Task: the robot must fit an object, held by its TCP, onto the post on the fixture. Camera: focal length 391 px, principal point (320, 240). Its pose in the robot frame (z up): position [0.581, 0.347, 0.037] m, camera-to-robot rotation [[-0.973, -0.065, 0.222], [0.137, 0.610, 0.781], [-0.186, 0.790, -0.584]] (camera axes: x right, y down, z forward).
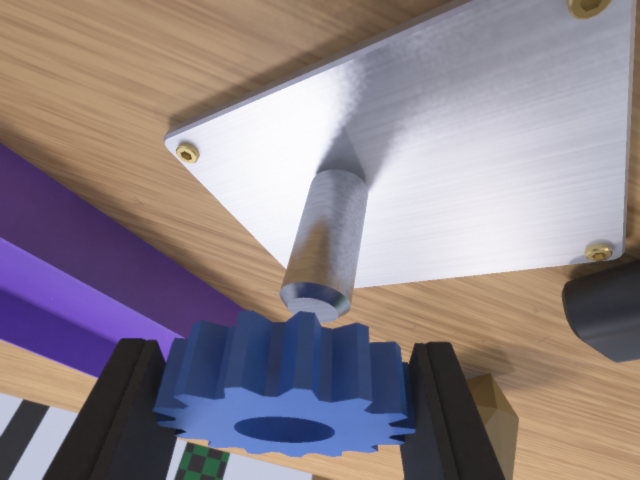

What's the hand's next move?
Swing the object's tail end 8° to the left and 4° away from the viewer, pivoting on its leading end. Move the object 0.17 cm to the right and 0.14 cm away from the viewer. Then slide it straight on.
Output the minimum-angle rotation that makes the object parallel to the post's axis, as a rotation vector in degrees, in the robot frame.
[-2, 9, 0]
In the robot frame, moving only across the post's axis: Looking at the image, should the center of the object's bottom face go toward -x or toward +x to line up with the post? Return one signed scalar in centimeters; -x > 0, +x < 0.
0.13
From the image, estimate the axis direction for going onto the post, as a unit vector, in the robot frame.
[0.00, 0.00, -1.00]
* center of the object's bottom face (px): (290, 367)
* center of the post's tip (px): (312, 310)
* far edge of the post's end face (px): (310, 321)
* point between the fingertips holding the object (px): (288, 378)
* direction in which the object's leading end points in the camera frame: [0.03, -0.77, 0.63]
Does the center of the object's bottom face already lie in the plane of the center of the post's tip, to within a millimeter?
no
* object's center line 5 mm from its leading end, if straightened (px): (282, 397)
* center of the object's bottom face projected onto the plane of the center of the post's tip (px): (304, 305)
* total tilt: 9°
